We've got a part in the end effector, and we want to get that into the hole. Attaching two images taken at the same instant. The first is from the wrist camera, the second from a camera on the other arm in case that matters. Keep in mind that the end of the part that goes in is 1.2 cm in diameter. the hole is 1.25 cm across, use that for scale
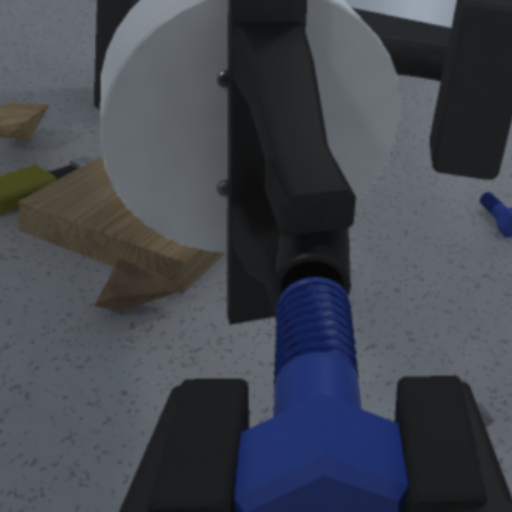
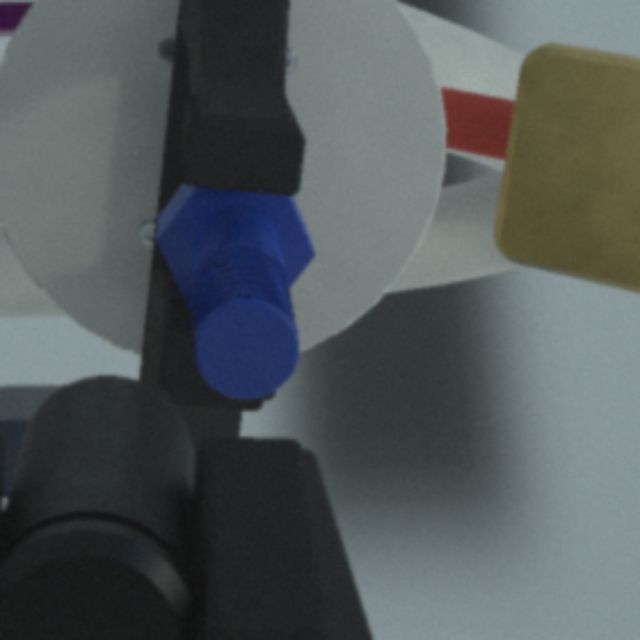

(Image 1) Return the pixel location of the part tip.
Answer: (313, 305)

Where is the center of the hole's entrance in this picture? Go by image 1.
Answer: (312, 287)

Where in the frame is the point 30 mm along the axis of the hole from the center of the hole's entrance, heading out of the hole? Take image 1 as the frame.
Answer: (306, 410)

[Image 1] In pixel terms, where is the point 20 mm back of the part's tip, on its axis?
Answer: (317, 406)

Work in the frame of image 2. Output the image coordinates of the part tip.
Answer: (247, 351)

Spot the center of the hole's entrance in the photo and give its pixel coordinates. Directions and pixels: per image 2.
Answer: (107, 455)

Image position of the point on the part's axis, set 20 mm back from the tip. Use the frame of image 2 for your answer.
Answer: (239, 273)

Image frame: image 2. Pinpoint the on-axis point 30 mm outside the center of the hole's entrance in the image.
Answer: (124, 316)

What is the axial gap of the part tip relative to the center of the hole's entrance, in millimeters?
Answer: 22.1

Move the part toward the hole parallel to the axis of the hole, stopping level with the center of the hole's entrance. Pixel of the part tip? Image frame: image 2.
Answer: (262, 461)

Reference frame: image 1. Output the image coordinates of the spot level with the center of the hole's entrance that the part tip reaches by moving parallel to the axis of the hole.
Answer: (317, 227)

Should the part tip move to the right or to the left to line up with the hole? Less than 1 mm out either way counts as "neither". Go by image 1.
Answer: neither

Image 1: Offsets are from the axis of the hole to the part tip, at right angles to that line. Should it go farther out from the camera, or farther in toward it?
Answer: Farther out from the camera, 13.8 mm.

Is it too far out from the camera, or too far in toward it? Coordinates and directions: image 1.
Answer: Too far in toward the camera, 13.8 mm.
